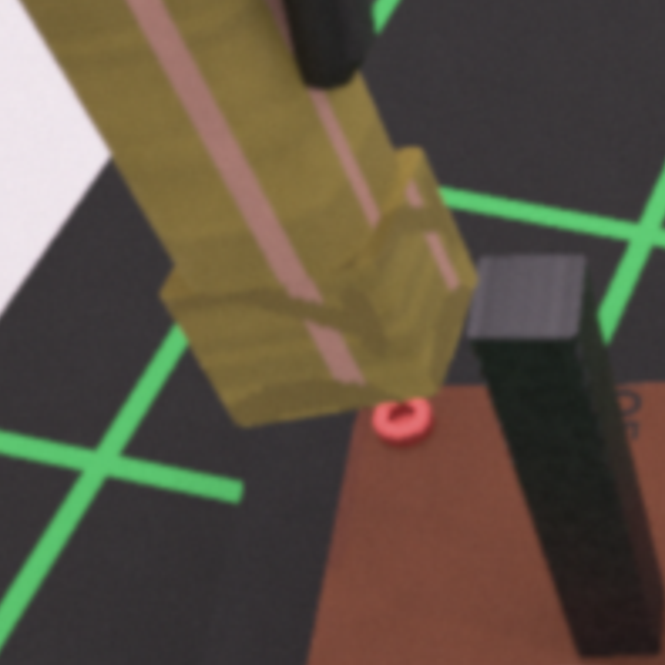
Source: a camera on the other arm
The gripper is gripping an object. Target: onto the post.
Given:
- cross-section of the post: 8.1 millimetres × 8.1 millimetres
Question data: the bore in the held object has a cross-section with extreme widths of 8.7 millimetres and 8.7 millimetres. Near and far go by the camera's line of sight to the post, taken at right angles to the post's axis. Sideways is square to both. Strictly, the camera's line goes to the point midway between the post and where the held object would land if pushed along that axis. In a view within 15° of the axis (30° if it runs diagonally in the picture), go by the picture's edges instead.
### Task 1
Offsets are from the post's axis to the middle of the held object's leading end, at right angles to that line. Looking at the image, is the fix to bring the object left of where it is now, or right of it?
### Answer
The fix is to bring it right.

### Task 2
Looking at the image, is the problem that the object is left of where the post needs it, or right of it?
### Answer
It's left of it.

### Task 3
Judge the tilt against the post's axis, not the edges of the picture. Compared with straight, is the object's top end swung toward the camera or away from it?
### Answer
The top end is swung away from the camera.

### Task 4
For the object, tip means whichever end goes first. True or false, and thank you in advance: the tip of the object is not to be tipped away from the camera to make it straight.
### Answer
False

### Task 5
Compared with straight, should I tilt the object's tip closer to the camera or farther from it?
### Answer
Farther from the camera.

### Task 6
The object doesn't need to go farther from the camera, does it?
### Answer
Yes, it does.

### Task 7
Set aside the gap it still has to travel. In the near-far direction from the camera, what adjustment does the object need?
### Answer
Move it farther from the camera.

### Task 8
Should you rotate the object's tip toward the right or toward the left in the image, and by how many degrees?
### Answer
Toward the left, 5°

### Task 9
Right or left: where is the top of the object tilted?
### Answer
left

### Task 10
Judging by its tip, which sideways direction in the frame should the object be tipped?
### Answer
Left
